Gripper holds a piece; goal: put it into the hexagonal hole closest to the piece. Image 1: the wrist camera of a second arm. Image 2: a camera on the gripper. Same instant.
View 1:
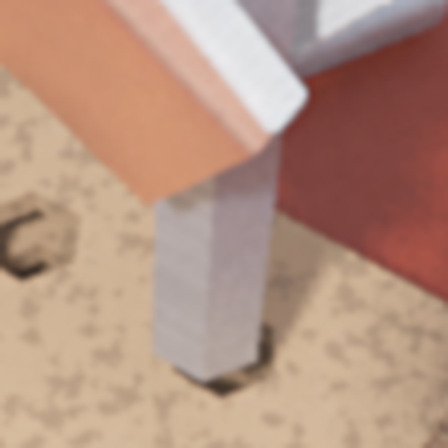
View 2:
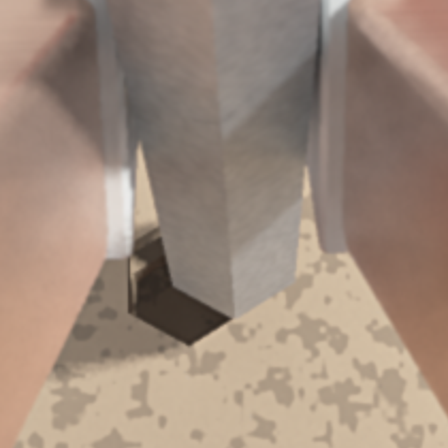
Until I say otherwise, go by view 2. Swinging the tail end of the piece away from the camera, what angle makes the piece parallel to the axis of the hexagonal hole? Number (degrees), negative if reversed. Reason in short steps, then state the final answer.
If it were straight, the piece would be seen about 16° from end-on
It's seen about 15° from end-on
Its tail end leans 16 - 15 = 1° toward the camera, so its lower end points away from the camera
Answer: 1
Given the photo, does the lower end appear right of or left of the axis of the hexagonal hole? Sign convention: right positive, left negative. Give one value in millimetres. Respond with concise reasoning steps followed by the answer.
Lower end at (232, 251), hexagonal hole at (187, 276)
Gap along the axis ≈ 10.4 mm
Pushed straight in, it lands at (232, 275)
Its miss has a component of 44.5 px right
Scale that way ≈ 7.75 px/mm
Offset = 44.5 / 7.75 = 5.7 mm
Answer: 5.7
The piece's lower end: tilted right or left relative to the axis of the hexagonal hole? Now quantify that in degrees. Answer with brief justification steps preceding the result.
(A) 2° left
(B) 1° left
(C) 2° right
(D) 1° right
Lower end at (232, 251)
50 mm back along its center line: (222, 102)
If it were straight, that would be at (239, 91)
The difference has a component of 16.6 px left
At about 11.17 px/mm, that's 16.6 / 11.17 = 1.5 mm
Its tail end leans asin(1.5 / 50) = 2° that way, so its lower end points right
Answer: C
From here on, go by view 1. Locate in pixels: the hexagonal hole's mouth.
(224, 349)
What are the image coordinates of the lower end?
(206, 337)
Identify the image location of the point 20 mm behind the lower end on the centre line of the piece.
(211, 248)
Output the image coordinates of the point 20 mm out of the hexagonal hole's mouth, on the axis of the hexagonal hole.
(231, 271)
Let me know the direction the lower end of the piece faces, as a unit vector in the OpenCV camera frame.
[-0.01, 0.47, 0.88]
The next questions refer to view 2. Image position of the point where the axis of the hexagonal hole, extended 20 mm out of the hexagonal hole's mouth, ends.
(184, 229)
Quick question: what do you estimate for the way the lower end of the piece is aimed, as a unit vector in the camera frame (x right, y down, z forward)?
[0.05, 0.47, 0.88]
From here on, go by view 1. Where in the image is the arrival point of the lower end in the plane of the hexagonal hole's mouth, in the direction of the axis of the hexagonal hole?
(203, 376)
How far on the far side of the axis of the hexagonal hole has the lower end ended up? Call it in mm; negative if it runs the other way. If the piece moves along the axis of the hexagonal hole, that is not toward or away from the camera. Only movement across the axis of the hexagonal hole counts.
-5.0
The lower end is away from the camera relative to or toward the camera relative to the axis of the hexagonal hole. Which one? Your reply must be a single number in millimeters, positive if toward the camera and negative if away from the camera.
5.0
